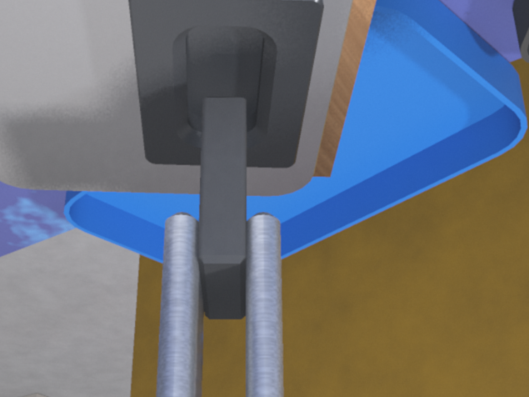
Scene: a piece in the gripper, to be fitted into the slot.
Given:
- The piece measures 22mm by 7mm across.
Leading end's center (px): (226, 135)
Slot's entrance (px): (223, 93)
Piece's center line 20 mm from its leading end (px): (224, 237)
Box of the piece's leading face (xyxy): [207, 96, 242, 168]
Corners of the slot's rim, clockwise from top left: (184, 33), (266, 36), (255, 143), (187, 141)
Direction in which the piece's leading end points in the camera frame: [0.00, -0.90, 0.43]
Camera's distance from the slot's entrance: 14.0 cm
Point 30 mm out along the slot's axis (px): (220, 250)
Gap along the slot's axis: 4.8 mm
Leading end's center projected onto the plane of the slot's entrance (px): (226, 112)
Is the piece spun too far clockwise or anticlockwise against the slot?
anticlockwise
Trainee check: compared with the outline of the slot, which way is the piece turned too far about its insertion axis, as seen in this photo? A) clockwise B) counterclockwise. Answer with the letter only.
B
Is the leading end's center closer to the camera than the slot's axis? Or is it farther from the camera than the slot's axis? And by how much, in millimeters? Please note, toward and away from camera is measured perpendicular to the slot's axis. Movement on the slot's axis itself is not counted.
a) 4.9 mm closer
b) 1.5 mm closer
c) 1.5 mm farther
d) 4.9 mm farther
d
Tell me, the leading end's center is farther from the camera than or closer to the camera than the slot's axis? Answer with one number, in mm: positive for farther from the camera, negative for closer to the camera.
+4.9
